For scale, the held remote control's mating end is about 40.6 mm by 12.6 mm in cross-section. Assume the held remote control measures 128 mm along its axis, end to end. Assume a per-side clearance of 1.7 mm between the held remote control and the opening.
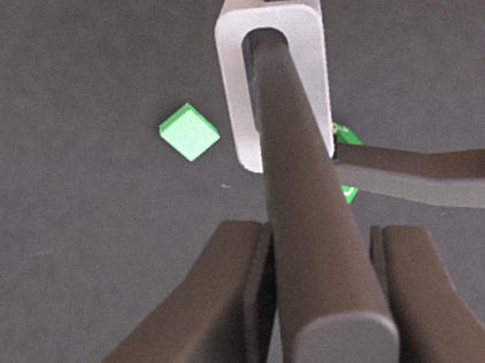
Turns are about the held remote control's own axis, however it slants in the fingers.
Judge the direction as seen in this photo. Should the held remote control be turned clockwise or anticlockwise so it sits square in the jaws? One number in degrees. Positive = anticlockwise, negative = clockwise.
-2
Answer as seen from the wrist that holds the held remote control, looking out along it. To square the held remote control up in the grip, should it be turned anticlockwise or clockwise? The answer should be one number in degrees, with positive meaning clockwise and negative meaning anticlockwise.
2
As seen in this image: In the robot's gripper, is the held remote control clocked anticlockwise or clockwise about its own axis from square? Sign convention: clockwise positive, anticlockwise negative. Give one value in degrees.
-2
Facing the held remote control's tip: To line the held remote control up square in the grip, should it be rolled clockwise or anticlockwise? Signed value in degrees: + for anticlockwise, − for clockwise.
2
